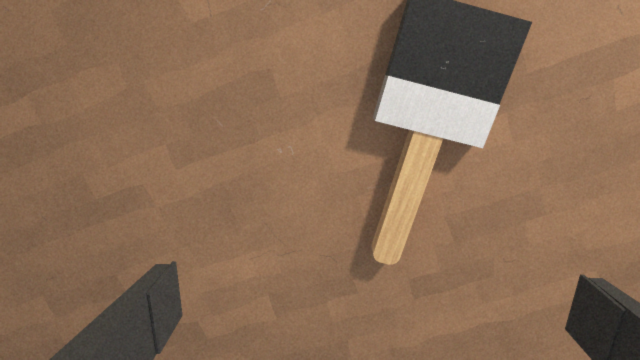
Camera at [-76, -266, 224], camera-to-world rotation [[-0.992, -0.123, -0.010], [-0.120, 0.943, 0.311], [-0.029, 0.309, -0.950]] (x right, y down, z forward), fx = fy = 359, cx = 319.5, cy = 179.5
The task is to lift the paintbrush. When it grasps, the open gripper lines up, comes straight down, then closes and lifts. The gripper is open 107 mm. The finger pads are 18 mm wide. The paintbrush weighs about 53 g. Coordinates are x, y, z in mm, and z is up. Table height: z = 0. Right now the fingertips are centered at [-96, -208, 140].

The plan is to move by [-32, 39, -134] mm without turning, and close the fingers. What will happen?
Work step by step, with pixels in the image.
Open fingertips: [307, 224] and [469, 229]
Their height above the table: 6 mm
Way in: clear.
The fingers overlap it by 6 mm from their tips.
Width at the pads: 22 mm
Once gripped, the pads press on it head-on.
Weight: about 53 g
Center of mass: [432, 116], 75 mm horizontally from the middle of where it's gripped
The pads can hold that.
Answer: It's held firmly, and lifts cleanly.

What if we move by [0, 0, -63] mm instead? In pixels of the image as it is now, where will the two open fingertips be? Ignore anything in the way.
[236, 203] and [479, 210]
